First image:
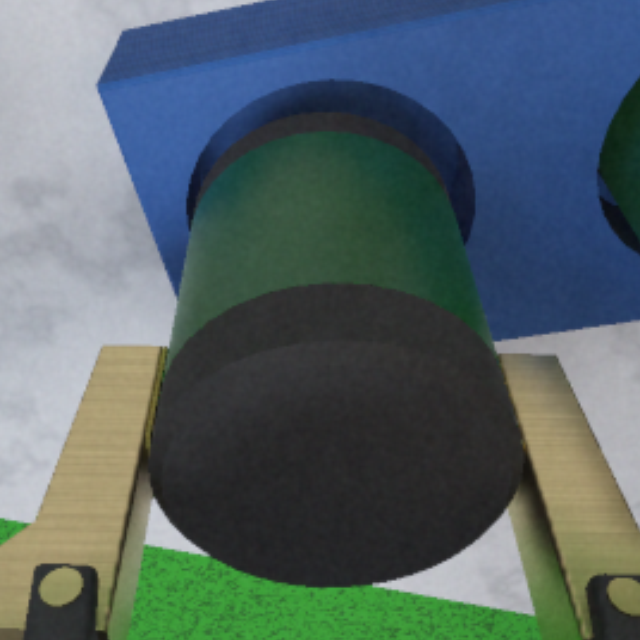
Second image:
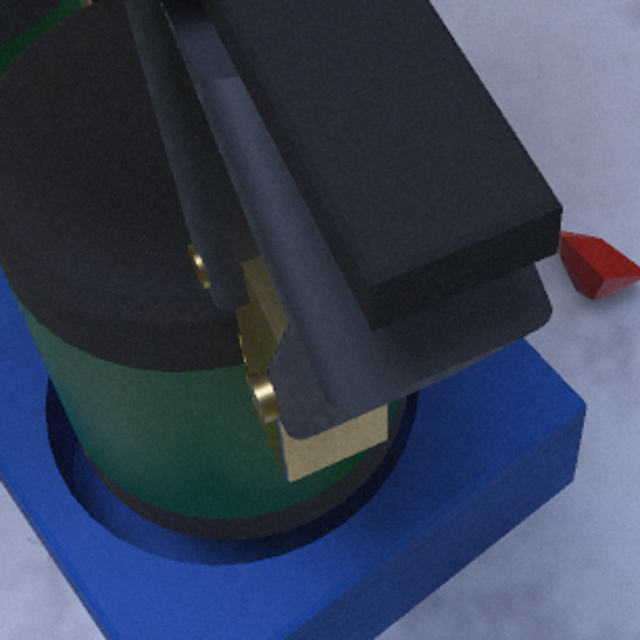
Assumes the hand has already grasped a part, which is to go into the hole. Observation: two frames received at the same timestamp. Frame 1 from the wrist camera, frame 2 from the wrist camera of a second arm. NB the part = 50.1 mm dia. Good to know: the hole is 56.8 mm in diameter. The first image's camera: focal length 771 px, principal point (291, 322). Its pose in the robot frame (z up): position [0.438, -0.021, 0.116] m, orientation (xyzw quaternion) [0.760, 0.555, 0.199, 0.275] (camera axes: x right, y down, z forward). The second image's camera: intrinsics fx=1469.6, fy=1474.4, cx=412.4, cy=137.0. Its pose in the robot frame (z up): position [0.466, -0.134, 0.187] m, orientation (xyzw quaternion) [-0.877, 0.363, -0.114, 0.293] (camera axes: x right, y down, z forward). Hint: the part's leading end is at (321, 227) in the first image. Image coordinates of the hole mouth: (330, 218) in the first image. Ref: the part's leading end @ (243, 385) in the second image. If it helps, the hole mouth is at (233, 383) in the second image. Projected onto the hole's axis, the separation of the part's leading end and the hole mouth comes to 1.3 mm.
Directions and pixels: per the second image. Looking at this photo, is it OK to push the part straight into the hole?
Yes. It's lined up and straight, so guide it straight in.
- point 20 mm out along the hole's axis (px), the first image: (334, 278)
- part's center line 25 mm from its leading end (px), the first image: (325, 305)
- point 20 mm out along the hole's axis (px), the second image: (217, 317)
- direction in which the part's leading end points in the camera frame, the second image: [0.01, 0.60, 0.80]
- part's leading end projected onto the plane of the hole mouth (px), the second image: (244, 389)
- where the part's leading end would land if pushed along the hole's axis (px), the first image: (321, 223)
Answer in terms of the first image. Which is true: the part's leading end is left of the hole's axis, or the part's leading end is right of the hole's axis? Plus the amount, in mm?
1.8 mm left
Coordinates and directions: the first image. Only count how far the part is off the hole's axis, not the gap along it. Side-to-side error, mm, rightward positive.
-1.8 mm
